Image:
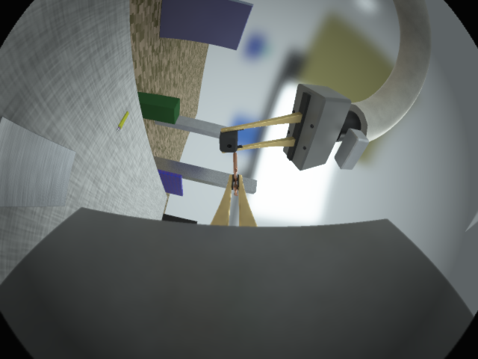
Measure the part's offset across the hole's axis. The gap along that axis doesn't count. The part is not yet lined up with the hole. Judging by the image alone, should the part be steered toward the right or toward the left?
Toward the left

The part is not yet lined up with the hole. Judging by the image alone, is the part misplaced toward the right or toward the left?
Toward the right

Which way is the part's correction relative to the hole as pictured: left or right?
Left

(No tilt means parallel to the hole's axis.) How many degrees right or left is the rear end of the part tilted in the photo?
2.8° right.
